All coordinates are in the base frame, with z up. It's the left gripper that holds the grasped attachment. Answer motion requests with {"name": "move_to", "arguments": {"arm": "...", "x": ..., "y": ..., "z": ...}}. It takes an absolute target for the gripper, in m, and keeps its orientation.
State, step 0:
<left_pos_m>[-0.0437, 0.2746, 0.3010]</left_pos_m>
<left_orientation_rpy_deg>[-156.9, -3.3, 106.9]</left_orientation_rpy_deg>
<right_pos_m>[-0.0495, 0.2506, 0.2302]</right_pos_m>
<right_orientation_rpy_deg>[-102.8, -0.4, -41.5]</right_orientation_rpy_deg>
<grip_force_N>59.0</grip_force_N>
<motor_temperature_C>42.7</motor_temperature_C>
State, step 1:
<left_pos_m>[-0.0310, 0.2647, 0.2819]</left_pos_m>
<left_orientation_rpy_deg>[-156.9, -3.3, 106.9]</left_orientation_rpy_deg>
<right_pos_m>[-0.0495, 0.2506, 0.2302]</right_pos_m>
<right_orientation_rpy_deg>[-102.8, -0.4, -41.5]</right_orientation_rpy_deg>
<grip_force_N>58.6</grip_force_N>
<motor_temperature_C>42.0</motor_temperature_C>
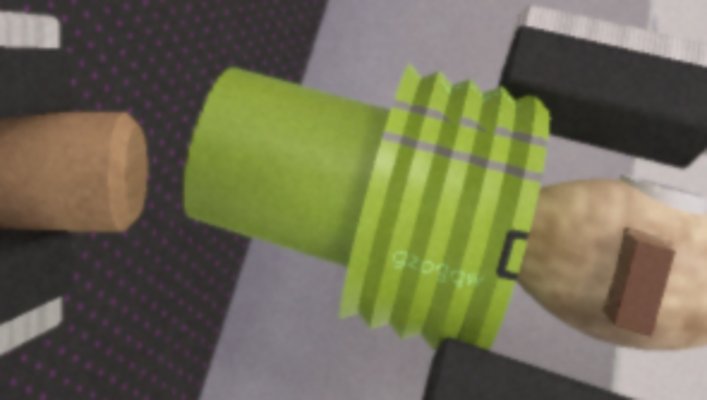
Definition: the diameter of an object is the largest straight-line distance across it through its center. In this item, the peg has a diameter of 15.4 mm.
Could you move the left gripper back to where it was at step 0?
{"name": "move_to", "arguments": {"arm": "left", "x": -0.0437, "y": 0.2746, "z": 0.3010}}

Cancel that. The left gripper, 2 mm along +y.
{"name": "move_to", "arguments": {"arm": "left", "x": -0.0310, "y": 0.2667, "z": 0.2819}}

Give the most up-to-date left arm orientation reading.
[-156.9, -3.3, 106.9]
